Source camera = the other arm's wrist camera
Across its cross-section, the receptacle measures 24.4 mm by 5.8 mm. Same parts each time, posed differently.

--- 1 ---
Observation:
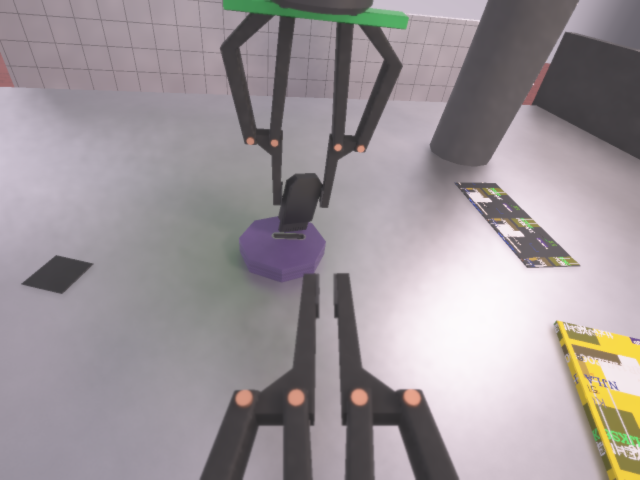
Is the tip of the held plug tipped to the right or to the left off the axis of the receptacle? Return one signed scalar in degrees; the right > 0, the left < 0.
-8
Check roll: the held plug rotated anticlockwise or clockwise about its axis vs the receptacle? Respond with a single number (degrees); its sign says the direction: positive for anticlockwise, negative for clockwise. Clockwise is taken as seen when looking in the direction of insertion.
23
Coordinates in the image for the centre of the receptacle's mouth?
(288, 236)
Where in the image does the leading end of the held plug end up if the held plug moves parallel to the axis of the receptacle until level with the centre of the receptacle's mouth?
(292, 232)

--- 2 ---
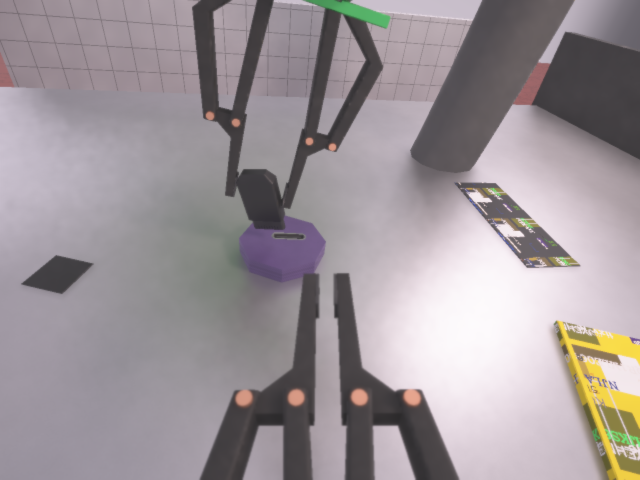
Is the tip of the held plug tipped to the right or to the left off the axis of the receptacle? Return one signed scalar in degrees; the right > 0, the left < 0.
13
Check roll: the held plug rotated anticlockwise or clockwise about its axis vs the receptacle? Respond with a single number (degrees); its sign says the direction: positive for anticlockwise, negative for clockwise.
-14
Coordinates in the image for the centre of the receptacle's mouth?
(288, 236)
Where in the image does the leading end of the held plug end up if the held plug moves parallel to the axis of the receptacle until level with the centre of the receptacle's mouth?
(269, 239)

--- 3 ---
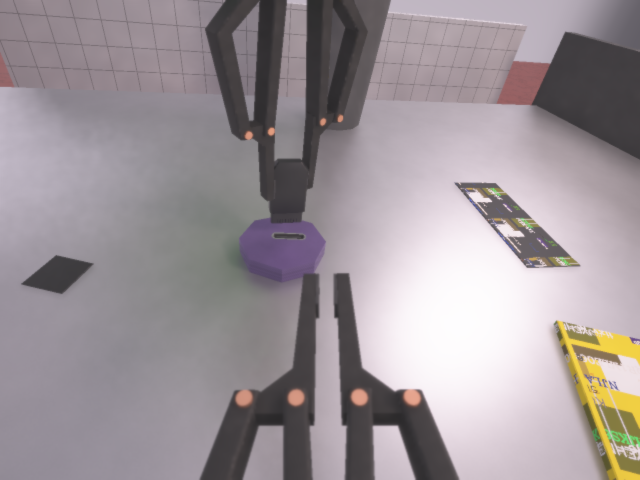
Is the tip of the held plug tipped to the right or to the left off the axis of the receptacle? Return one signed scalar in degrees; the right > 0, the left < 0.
0
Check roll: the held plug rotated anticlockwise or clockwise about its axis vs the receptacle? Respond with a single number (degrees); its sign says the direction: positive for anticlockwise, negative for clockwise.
10
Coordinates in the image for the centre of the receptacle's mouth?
(288, 236)
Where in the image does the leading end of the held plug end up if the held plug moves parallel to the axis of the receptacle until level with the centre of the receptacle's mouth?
(285, 235)

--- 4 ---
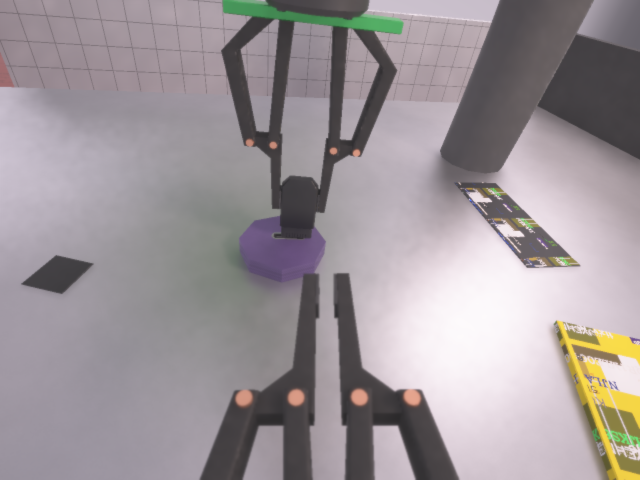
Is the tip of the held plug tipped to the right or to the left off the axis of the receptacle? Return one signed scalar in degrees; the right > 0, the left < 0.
0
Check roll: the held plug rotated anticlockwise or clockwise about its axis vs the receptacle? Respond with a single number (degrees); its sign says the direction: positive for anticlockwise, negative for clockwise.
-3
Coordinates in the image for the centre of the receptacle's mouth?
(288, 236)
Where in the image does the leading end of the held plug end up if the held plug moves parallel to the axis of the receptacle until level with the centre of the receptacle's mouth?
(296, 236)

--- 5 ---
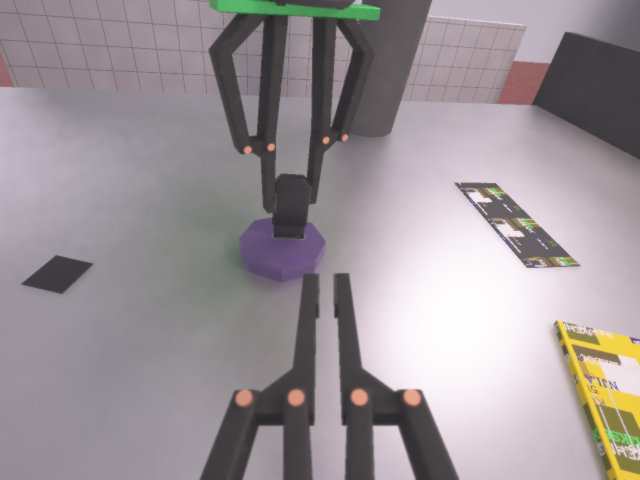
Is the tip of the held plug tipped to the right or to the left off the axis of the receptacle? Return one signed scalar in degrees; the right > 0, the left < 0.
0
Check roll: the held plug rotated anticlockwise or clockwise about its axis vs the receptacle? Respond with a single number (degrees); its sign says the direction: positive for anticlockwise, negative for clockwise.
0
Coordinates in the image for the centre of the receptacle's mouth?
(288, 236)
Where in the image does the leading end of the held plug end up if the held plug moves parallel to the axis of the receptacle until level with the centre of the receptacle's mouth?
(288, 236)

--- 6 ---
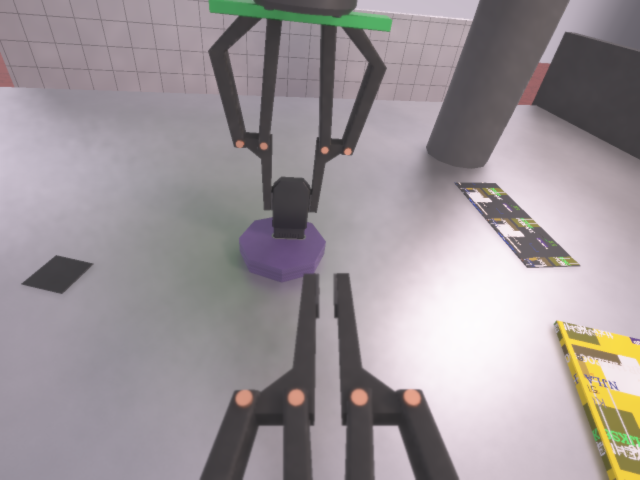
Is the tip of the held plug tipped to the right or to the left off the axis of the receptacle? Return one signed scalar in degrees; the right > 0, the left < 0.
0
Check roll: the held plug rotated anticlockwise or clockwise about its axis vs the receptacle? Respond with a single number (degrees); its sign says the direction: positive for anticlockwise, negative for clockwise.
0
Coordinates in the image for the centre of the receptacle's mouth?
(288, 236)
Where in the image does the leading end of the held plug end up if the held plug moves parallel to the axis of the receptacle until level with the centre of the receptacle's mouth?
(288, 236)
